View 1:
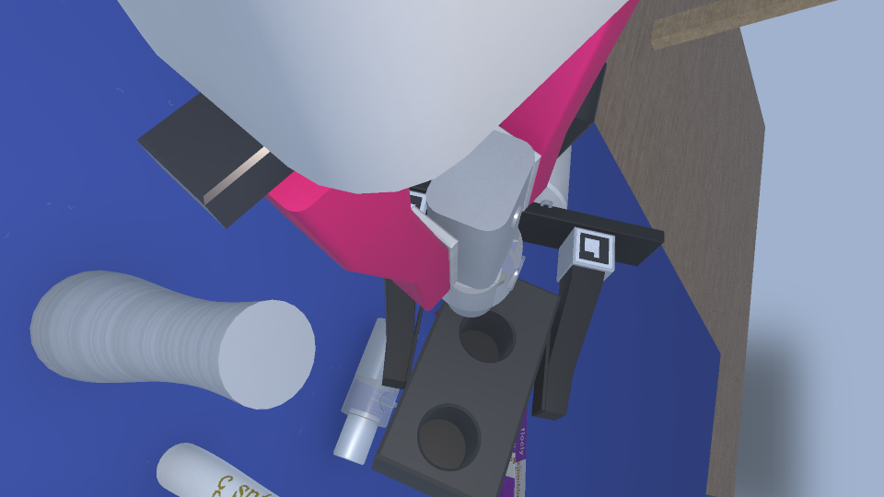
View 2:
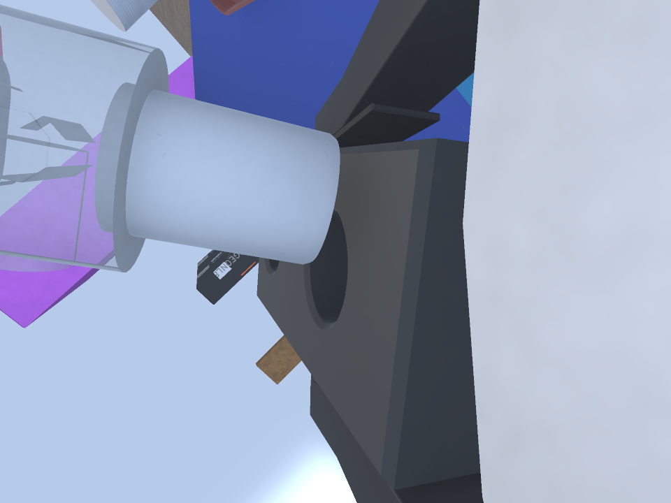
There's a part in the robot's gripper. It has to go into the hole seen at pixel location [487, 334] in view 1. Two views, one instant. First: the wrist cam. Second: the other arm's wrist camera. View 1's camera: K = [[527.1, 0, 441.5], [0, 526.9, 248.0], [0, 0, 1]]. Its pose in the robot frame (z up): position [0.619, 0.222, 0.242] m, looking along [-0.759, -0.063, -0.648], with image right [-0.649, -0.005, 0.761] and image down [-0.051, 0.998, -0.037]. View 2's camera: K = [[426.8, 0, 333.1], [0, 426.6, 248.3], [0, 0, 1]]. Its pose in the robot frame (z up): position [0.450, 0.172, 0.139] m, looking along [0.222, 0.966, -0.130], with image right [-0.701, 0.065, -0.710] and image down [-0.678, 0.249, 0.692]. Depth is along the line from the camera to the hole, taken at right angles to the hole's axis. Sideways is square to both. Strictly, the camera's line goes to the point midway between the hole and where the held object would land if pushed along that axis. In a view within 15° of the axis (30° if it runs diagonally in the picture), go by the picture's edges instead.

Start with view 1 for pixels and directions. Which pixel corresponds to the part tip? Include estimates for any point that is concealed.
(470, 293)
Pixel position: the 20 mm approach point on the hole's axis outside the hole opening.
(501, 313)
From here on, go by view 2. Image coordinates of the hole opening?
(322, 266)
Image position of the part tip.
(320, 200)
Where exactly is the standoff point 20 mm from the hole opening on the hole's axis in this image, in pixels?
(196, 264)
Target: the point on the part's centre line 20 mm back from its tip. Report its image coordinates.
(166, 168)
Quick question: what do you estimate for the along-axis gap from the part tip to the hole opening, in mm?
5
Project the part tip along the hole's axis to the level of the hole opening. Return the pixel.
(352, 202)
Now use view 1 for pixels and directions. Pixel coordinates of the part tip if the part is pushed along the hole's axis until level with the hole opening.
(467, 299)
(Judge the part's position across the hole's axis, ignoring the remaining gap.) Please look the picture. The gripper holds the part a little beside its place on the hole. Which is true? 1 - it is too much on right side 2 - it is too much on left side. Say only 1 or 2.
2
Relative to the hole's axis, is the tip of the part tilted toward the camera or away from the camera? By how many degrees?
9° away
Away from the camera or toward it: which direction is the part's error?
Away from the camera.
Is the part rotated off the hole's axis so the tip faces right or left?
right
